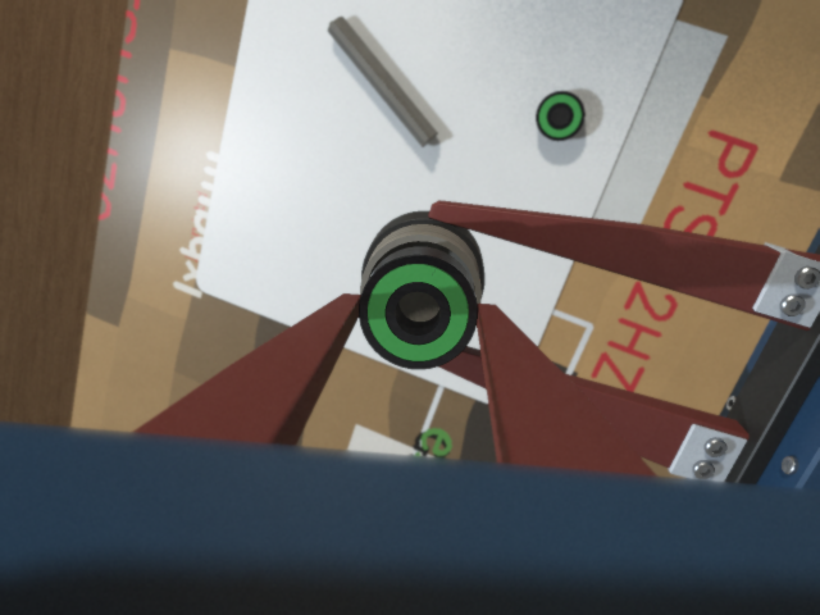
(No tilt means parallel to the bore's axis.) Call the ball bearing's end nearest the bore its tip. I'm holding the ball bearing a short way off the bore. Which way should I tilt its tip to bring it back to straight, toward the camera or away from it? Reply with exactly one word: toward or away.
toward
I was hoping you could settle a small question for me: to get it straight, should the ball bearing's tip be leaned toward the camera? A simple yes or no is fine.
Yes
